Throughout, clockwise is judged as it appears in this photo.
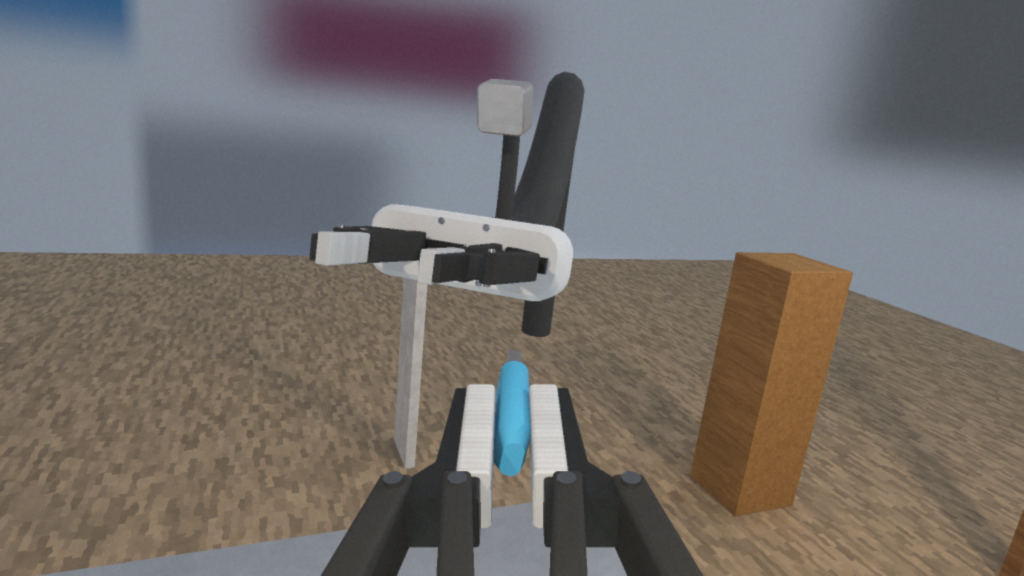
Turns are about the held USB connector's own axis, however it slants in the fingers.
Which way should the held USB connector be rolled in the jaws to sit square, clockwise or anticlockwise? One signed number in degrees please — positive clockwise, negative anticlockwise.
-10.7
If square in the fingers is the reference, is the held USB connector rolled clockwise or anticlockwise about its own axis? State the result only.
clockwise
